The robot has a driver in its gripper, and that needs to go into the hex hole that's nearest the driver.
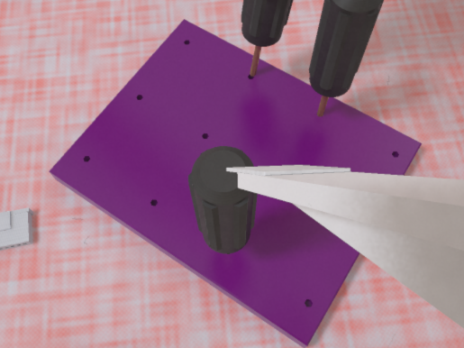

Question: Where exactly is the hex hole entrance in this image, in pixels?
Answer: (250, 76)

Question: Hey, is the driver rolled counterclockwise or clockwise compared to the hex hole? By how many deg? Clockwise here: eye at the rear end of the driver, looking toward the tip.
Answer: Unclear from this view: somewhere between 16 degrees clockwise and 30 degrees counterclockwise. A closer look or another angle would help.

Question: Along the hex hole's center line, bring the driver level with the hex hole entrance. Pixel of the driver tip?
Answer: (252, 74)

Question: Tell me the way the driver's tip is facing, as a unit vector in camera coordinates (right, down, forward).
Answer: [-0.07, 0.44, 0.89]

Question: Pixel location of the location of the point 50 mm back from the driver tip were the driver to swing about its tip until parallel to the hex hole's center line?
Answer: (255, 12)

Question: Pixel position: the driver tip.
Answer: (252, 74)

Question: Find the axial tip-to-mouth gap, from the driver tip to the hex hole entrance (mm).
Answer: 0 mm

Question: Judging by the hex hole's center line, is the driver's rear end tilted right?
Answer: yes

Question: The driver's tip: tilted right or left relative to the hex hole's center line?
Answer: left

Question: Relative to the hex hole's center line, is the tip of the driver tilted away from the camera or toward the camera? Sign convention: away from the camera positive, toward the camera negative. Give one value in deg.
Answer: -1

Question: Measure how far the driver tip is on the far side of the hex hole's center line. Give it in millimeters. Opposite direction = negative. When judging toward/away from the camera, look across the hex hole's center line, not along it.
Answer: 2

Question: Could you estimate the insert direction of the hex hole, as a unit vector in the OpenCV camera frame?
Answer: [0.02, 0.43, 0.90]

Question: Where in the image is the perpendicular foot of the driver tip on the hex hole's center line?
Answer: (250, 76)

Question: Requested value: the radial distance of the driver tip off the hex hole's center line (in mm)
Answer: 2 mm
